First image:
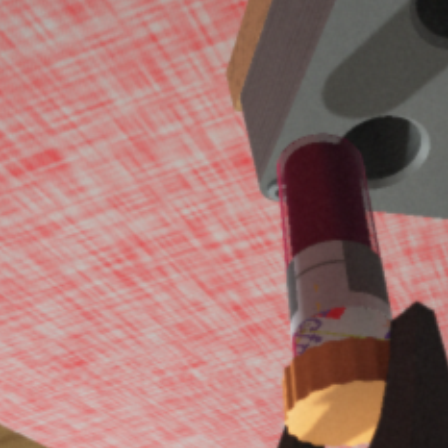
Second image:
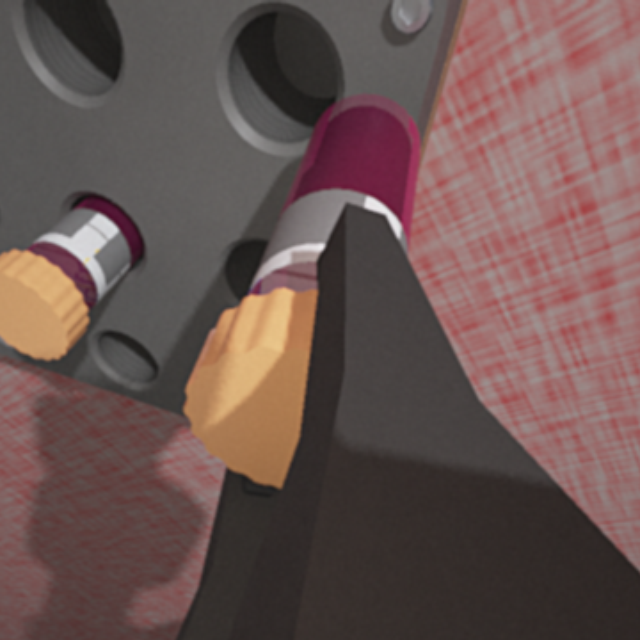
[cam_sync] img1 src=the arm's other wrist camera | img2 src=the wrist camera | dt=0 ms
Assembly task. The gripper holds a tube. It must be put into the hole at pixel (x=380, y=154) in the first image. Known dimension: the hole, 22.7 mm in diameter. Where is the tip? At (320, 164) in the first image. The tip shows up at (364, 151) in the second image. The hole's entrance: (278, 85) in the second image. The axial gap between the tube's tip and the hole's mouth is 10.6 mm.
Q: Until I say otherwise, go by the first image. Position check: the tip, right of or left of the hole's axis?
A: left

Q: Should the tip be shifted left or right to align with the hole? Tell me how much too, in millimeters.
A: right, 14.9 mm

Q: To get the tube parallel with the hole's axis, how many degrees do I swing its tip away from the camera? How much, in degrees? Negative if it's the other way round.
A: -6

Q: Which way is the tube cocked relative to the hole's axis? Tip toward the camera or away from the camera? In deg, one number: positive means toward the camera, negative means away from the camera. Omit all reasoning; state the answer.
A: -6

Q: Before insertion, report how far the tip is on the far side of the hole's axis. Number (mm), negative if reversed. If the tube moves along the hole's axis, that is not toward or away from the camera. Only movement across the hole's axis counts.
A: -14.6

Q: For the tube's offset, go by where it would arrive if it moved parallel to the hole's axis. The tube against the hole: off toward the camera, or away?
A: toward the camera

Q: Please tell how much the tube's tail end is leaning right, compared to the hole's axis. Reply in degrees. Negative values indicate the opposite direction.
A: -5

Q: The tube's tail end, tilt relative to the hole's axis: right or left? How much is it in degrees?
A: left, 5 deg

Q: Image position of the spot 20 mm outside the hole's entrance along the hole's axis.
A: (401, 214)

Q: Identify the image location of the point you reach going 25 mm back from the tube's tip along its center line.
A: (331, 246)

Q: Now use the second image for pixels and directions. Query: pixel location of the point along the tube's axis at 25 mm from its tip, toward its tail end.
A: (344, 228)

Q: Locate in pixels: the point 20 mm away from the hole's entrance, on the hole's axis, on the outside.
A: (239, 125)

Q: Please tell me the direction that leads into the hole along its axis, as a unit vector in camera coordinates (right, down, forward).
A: [0.34, -0.71, 0.61]

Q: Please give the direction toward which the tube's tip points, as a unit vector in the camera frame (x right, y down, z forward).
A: [0.22, -0.77, 0.60]

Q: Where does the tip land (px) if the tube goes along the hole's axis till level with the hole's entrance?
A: (377, 129)

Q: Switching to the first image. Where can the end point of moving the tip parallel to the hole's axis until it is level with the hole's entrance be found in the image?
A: (310, 132)

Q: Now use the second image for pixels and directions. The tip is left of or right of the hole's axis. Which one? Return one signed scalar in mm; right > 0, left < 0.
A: 20.2

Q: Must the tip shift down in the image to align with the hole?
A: no
